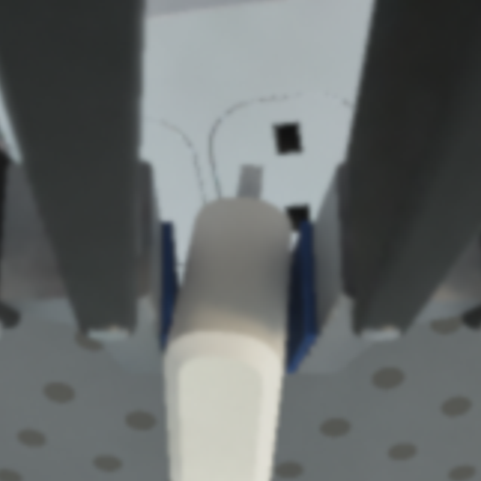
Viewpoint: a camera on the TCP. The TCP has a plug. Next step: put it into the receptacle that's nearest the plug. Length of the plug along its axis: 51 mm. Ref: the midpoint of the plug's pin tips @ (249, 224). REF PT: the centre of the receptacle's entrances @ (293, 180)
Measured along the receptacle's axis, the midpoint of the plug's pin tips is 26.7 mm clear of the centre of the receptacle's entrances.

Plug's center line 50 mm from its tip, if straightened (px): (252, 438)
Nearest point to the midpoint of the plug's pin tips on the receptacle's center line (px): (300, 258)
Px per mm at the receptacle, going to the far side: 3.7
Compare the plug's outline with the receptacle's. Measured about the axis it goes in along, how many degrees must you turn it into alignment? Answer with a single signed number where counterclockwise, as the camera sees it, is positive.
+10.3 degrees
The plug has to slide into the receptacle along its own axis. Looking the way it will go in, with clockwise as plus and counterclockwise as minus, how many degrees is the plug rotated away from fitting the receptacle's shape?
+10.3°
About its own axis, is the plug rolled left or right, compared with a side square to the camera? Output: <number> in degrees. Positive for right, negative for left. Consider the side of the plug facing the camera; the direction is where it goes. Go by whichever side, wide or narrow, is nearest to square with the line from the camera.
-3.8
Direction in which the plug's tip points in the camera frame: [0.13, -0.74, 0.66]
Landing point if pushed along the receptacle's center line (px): (248, 148)
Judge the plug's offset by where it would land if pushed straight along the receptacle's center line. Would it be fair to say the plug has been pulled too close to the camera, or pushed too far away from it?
pulled
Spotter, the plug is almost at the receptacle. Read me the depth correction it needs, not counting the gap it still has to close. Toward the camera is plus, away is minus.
-9.1 mm
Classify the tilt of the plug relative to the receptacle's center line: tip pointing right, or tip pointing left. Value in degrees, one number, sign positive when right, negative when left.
5.4
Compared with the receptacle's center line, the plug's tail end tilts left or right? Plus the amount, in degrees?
Left, 5.4 degrees
